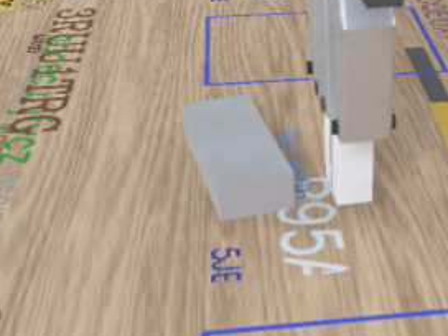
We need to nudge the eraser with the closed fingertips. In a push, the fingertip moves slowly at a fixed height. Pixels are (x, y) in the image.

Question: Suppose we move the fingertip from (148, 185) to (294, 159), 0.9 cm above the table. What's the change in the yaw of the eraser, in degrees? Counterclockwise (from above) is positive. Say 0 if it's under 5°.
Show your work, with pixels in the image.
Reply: In the image, it goes mostly right.
The center of mass is at (235, 152). Projected to the push's height, it's at (234, 147).
The push's line passes below the center of mass.
Pushing right, below the center of mass, turns it counterclockwise.
Answer: 52
